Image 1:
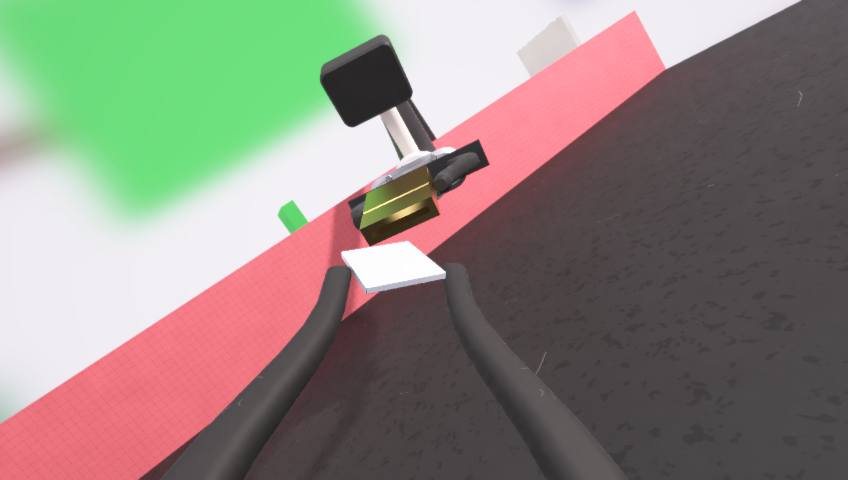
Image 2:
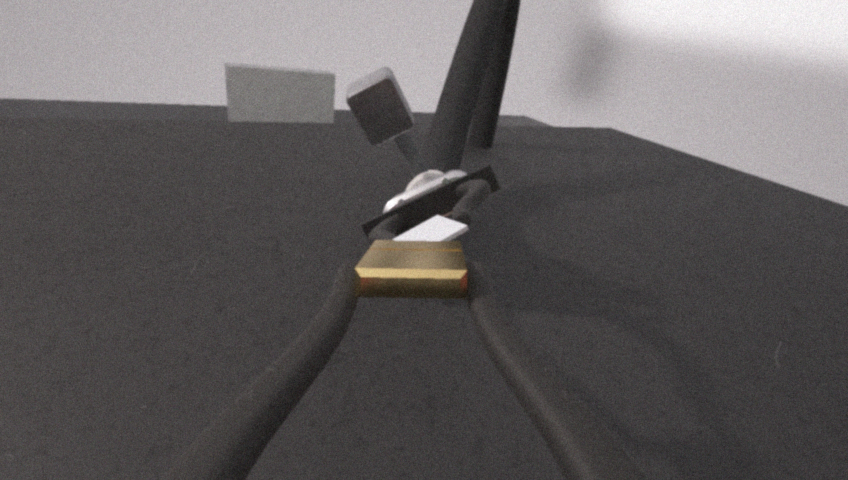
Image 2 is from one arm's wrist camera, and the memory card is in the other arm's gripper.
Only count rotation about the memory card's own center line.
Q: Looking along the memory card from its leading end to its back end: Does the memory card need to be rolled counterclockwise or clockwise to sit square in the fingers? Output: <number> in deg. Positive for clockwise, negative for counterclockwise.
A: -2
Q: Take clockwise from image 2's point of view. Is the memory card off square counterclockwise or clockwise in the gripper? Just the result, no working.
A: Clockwise
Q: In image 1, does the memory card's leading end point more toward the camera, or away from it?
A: Away
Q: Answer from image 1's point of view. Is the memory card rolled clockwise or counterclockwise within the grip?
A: Counterclockwise
